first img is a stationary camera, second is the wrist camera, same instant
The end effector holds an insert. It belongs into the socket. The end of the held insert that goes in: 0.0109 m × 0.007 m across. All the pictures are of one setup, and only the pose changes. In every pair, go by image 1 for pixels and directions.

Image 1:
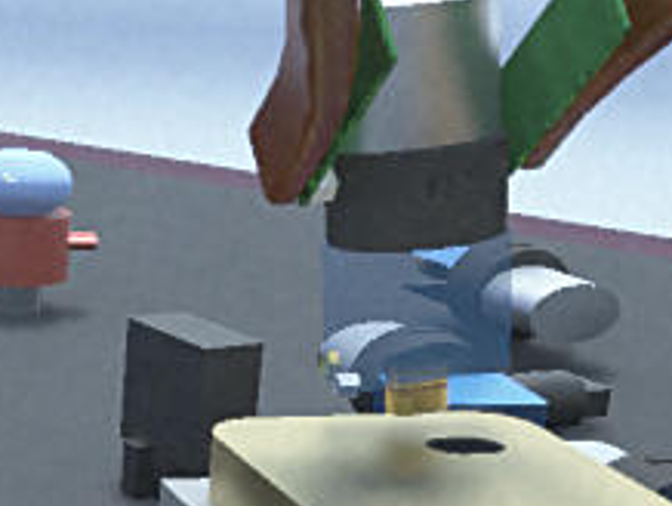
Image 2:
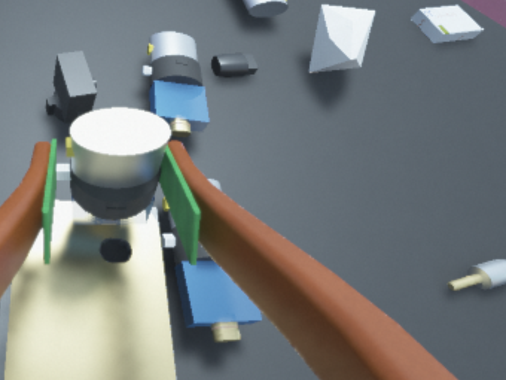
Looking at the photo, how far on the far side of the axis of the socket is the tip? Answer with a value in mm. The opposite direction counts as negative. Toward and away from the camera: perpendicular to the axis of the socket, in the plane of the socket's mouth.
9.3

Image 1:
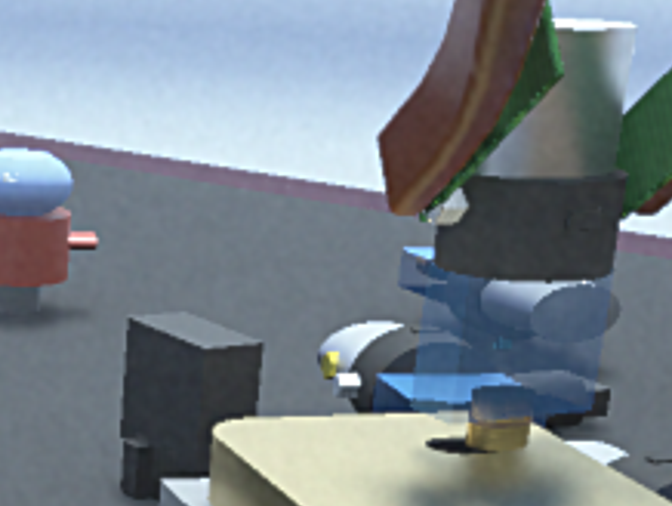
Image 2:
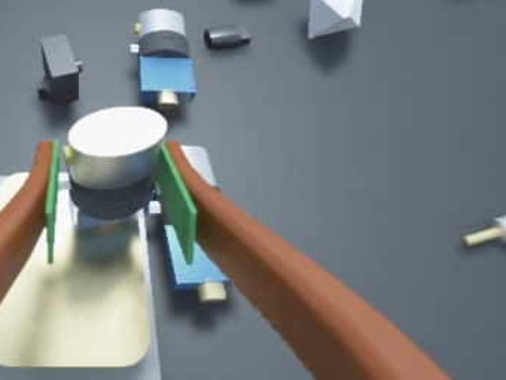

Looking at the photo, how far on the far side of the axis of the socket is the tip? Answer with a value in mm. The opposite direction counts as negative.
2.0

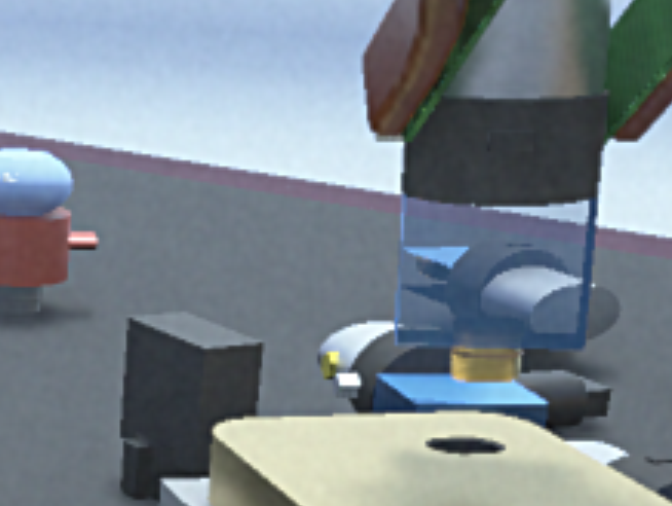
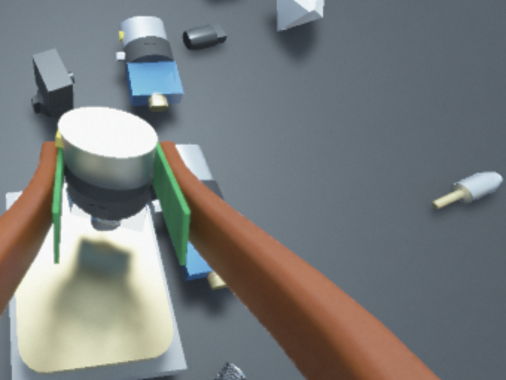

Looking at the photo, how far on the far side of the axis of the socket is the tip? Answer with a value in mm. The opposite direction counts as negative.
-2.4
